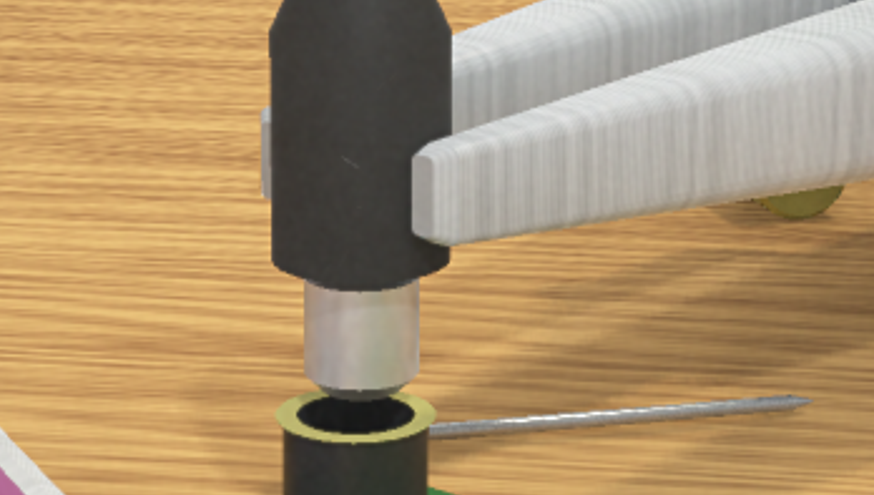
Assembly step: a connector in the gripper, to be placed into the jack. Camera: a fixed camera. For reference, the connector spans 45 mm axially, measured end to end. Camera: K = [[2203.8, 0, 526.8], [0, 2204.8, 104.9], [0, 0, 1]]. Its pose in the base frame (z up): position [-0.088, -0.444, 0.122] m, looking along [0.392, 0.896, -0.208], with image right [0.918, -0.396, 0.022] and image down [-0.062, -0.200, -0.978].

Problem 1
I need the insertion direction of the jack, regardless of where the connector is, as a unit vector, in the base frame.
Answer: [0.00, 0.00, -1.00]
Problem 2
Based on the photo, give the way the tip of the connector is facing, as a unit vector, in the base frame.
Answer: [0.01, 0.00, -1.00]
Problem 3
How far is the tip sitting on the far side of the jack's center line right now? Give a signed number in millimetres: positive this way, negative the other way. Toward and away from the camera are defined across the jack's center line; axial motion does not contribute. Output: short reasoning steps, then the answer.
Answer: Tip at [361, 386], jack at [355, 414]
Gap along the axis ≈ 2.2 mm
Pushed straight in, it lands at [361, 406]
Its miss has a component of 7.7 px away from the camera
Scale that way ≈ 3.3 px/mm
Offset = 7.7 / 3.3 = 2.3 mm
Final answer: 2.3
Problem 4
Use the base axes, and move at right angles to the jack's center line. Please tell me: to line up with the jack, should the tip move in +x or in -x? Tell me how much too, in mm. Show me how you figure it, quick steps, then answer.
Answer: Move right ≈ -0.6 mm, along [0.94, -0.33, 0.00]
Move away from the camera ≈ -2.3 mm, along [0.33, 0.94, 0.00]
x: -0.6 × 0.94 + -2.3 × 0.33 = -1.3 mm
Final answer: -x, 1.3 mm
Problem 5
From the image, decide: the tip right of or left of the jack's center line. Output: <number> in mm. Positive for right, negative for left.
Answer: 0.6
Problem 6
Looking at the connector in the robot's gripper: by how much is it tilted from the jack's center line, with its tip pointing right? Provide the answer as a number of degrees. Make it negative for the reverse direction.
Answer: 1
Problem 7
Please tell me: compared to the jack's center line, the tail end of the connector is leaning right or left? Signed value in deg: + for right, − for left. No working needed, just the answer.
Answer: -1
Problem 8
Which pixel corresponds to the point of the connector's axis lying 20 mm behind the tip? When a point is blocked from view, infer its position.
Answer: [361, 201]
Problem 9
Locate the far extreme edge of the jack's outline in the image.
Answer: [356, 394]
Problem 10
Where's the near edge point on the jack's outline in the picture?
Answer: [355, 435]
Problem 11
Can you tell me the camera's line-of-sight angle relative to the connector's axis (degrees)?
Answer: 70°
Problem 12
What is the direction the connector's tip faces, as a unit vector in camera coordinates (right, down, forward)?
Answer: [-0.01, 0.98, 0.22]
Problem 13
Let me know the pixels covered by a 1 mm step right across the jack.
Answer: 9.7
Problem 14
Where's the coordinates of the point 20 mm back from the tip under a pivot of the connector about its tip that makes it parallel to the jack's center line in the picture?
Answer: [362, 201]
